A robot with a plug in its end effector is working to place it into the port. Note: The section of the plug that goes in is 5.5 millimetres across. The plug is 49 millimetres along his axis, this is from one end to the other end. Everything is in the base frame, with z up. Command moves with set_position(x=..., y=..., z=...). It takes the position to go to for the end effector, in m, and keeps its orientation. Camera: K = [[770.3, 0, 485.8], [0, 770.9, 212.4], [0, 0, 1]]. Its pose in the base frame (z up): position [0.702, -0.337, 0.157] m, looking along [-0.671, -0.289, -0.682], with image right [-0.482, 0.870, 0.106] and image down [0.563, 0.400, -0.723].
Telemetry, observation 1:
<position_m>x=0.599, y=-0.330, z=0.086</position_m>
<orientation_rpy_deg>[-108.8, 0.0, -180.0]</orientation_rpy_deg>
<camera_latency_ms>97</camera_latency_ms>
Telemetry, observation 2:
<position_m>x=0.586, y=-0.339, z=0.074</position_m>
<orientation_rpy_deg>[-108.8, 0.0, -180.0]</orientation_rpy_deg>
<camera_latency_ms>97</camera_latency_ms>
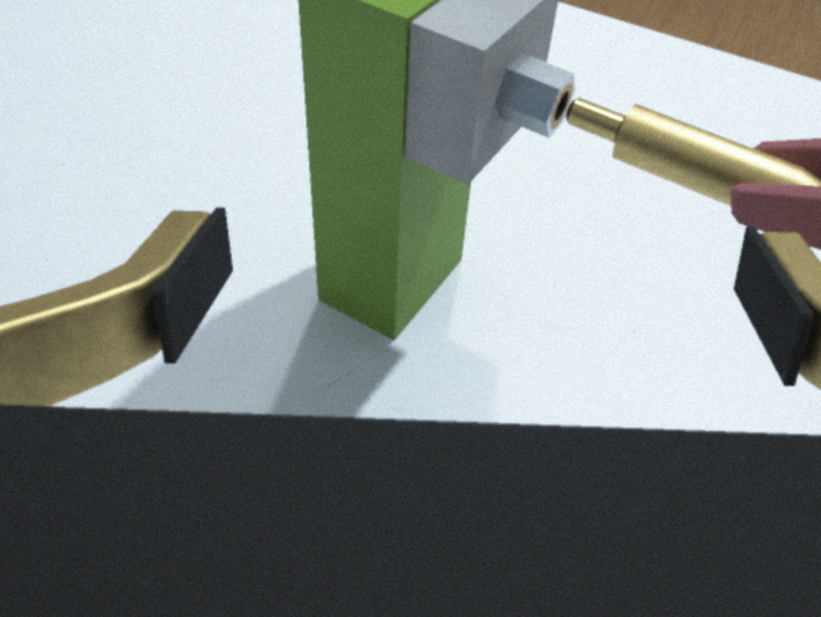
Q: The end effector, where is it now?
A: x=0.586, y=-0.339, z=0.074
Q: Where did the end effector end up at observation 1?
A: x=0.599, y=-0.330, z=0.086
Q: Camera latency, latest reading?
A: 97 ms
